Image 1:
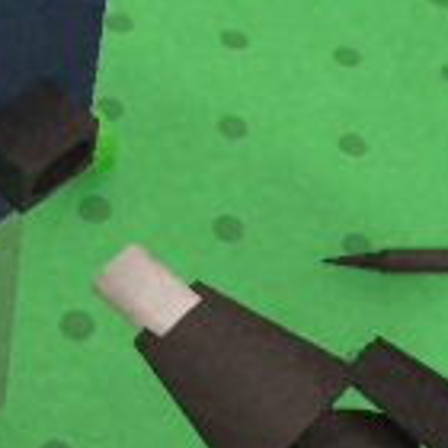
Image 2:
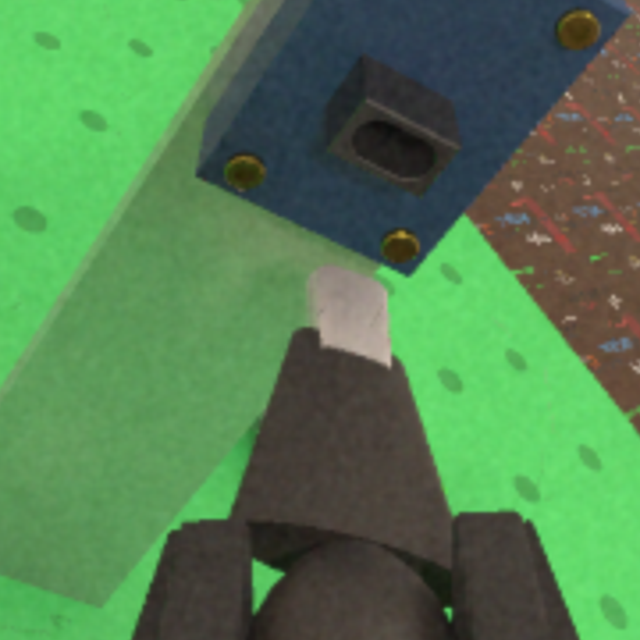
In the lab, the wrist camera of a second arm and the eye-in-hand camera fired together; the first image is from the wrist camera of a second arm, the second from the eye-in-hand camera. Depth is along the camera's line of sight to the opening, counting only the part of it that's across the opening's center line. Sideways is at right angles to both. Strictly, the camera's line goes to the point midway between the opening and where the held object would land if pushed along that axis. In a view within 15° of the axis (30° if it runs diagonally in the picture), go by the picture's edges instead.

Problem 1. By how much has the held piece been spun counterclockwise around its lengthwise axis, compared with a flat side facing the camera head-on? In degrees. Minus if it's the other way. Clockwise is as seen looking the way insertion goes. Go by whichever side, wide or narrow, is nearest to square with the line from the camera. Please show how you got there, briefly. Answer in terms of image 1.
Across its tip, its midline runs from (90, 286) to (136, 246)
Square to the camera, that would run from (92, 290) to (135, 241)
So it's rolled about 23° clockwise
So: -23
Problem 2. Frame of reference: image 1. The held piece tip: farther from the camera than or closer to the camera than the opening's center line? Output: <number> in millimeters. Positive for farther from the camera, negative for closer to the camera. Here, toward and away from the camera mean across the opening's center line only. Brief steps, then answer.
Image 1: tip at (113, 265), opening at (62, 168)
Image 2: tip at (347, 286), opening at (394, 151)
Let g be the gap along the axis, d the offset away from image 1's camera, and s the offset downward in image 1
s ≈ 6.0 mm
In image 1 it looks 15.6 mm out along the axis: 0.92 g + 0.4 d - 0.01 s = 15.6
In image 2 it looks 16.6 mm out along the axis: 0.57 g + 0.82 d - 0.1 s = 16.6
Solving: g = 11.3 mm, d = 13.1 mm
So: +13.1
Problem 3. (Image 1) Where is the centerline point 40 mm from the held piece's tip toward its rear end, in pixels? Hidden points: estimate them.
(311, 438)
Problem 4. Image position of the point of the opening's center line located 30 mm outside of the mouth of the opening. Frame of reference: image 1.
(216, 298)
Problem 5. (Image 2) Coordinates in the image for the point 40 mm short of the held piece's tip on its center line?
(354, 577)
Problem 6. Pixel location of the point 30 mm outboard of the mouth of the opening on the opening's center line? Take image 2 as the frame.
(409, 312)
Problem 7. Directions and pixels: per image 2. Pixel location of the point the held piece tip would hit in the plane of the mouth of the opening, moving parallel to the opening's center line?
(346, 230)
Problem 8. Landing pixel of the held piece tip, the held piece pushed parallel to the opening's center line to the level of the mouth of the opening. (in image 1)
(62, 221)
